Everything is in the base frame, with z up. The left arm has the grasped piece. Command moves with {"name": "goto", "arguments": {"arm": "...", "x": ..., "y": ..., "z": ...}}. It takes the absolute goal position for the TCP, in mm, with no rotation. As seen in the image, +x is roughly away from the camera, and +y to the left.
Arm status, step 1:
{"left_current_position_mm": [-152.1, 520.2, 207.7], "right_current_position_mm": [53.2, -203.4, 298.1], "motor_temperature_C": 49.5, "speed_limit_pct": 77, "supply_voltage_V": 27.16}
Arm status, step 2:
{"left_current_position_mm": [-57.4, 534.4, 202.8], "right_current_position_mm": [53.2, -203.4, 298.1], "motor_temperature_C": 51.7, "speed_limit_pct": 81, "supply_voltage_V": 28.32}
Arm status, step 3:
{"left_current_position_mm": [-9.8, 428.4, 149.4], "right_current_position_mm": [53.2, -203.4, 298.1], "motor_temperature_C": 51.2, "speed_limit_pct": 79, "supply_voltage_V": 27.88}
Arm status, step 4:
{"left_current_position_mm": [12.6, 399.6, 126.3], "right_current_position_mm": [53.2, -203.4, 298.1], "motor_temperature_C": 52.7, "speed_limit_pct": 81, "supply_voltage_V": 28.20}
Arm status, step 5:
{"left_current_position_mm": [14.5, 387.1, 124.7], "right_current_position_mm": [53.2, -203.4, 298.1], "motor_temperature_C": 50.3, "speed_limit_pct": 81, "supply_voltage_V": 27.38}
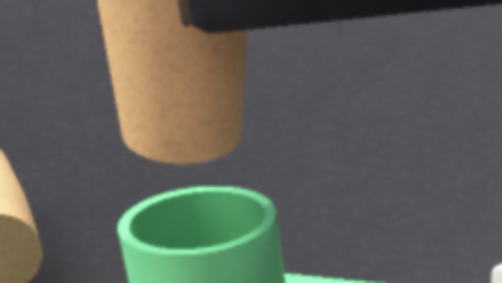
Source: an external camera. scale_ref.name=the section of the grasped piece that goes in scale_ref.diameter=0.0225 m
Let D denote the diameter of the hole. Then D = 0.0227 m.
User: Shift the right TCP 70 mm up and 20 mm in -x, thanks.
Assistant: {"name": "goto", "arguments": {"arm": "right", "x": 33.2, "y": -203.4, "z": 368.1}}
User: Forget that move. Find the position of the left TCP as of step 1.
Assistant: [-152.1, 520.2, 207.7]
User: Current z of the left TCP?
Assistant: 124.7 mm
